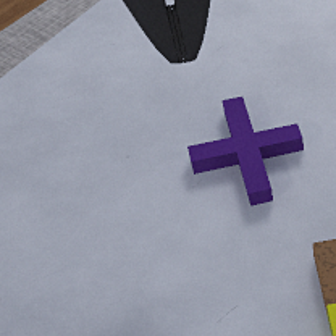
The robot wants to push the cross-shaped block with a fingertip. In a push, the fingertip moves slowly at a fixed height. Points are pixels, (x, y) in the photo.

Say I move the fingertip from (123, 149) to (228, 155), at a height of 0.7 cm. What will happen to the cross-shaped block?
It slides, and turns counterclockwise by about 15° (seen from above).
